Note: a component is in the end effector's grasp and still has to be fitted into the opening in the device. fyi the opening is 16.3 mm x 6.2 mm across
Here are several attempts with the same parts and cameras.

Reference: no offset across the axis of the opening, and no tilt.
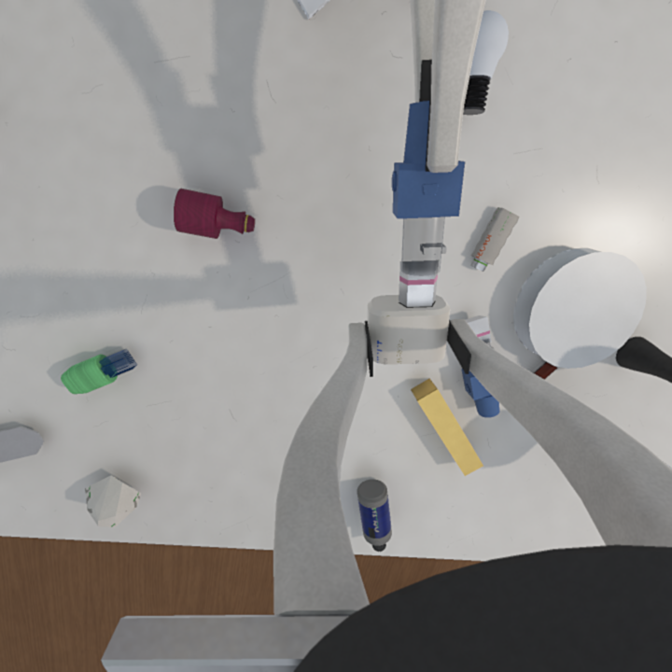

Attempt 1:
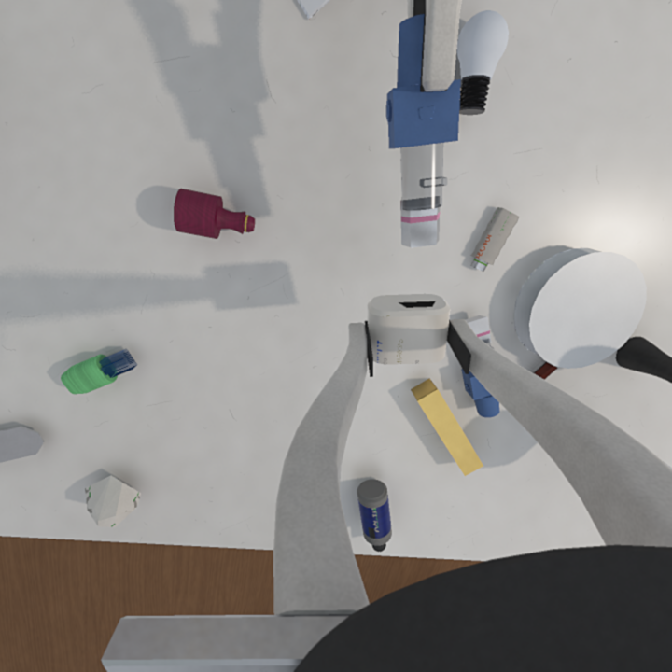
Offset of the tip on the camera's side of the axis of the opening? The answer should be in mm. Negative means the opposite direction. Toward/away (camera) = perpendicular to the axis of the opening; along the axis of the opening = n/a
-7.7

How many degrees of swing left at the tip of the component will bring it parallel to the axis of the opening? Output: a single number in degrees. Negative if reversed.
4

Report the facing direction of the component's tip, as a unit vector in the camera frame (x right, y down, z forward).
[0.11, 0.88, 0.46]

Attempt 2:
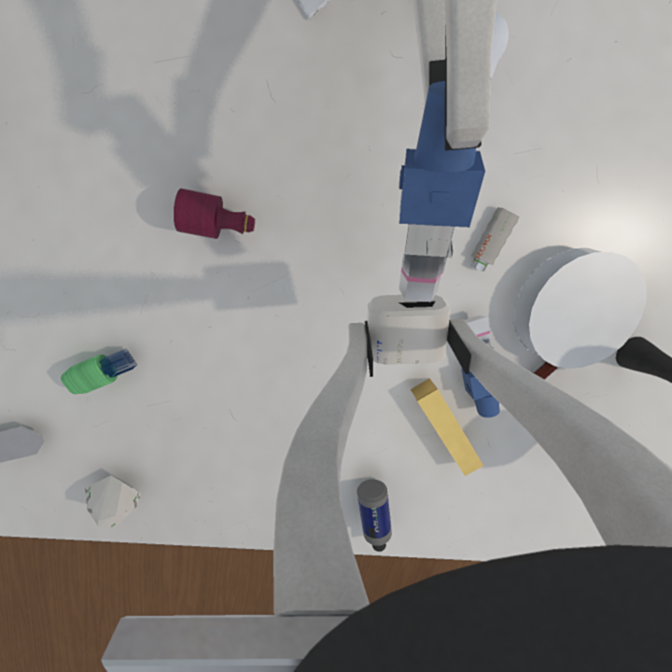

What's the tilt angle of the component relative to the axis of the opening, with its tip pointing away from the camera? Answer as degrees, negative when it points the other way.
20

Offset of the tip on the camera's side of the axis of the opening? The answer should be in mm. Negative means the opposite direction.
4.0

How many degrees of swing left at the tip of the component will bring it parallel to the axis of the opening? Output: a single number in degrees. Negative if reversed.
-5

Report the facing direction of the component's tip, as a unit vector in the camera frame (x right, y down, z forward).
[0.03, 0.66, 0.75]

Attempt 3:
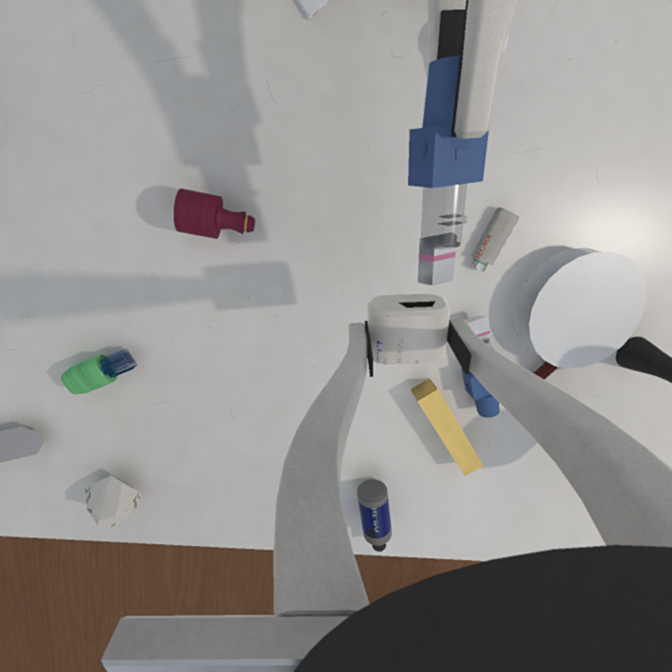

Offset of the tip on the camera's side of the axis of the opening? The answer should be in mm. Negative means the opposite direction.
0.4

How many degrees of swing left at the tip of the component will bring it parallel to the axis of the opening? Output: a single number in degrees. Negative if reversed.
1

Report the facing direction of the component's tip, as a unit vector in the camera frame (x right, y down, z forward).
[0.06, 0.88, 0.47]

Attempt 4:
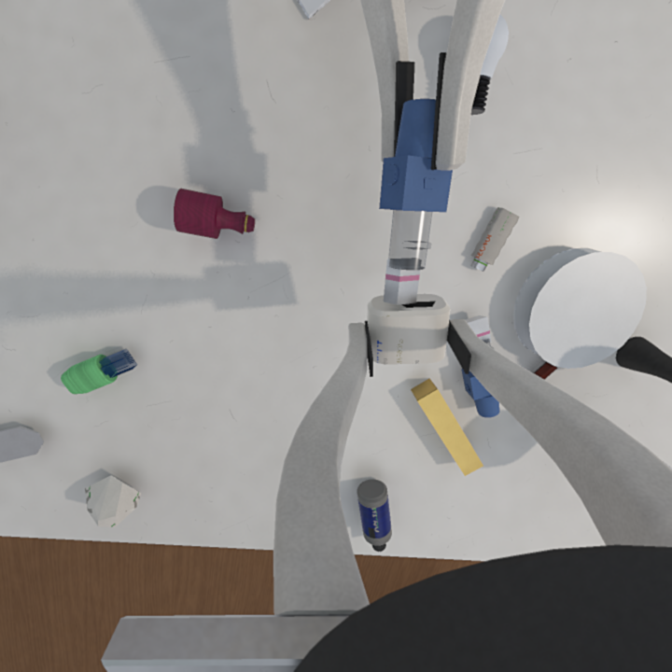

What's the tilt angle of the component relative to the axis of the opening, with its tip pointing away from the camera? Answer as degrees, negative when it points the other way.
-8

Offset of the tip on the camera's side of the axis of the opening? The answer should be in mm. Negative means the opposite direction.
1.4

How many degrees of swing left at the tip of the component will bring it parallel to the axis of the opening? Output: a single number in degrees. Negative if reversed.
-4

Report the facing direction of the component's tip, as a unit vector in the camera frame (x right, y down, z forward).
[-0.05, 0.93, 0.35]

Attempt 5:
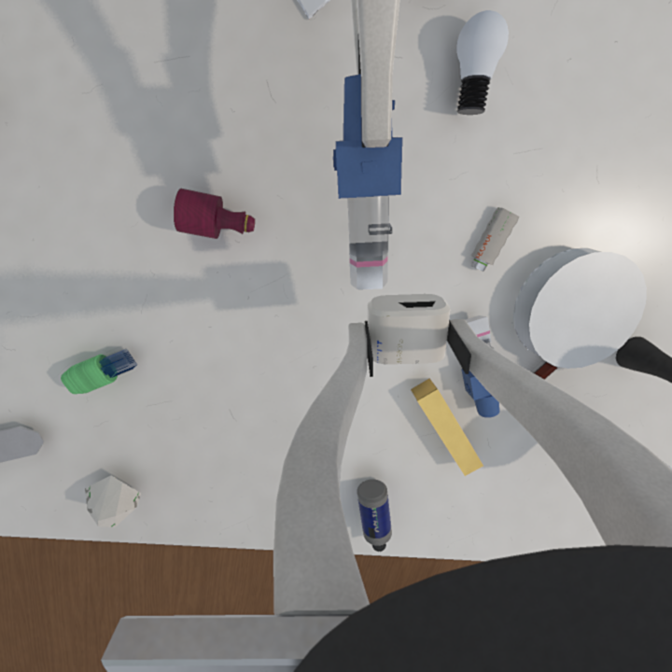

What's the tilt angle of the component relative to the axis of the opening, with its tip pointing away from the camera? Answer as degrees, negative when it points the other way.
1

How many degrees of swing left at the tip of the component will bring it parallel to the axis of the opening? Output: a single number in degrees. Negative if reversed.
1

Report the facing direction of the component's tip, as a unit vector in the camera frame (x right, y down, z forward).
[0.06, 0.87, 0.49]

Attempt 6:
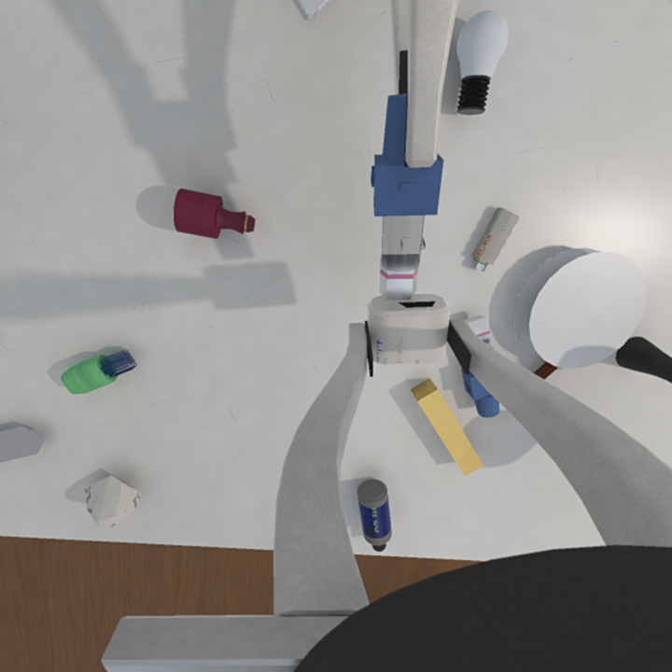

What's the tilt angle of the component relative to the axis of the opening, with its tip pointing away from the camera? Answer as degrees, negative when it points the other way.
8

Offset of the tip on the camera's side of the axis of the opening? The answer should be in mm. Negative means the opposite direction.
-1.8

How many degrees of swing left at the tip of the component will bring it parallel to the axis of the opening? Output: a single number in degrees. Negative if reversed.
-1

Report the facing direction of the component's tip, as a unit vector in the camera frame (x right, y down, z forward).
[0.04, 0.81, 0.59]

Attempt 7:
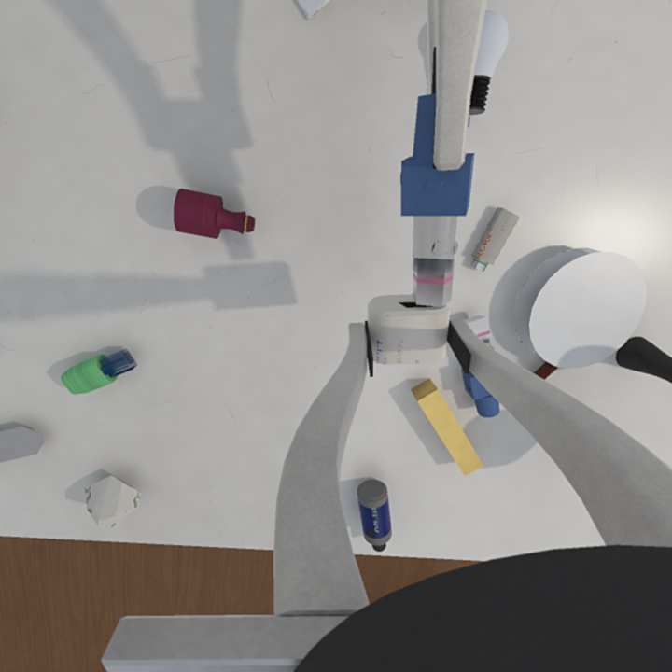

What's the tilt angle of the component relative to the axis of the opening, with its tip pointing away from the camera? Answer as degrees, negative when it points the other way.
3

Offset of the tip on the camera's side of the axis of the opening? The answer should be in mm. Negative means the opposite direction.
2.1

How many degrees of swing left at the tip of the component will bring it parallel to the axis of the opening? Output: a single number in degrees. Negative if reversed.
2

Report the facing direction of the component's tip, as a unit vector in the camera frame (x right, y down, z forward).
[0.08, 0.86, 0.51]
